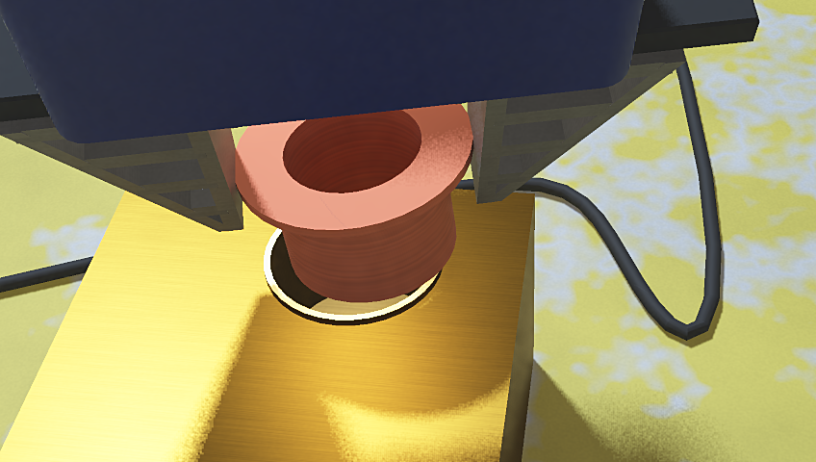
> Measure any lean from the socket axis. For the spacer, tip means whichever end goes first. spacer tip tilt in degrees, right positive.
4

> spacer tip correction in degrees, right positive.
-4

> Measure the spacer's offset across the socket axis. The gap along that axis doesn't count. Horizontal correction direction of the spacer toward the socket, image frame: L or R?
L
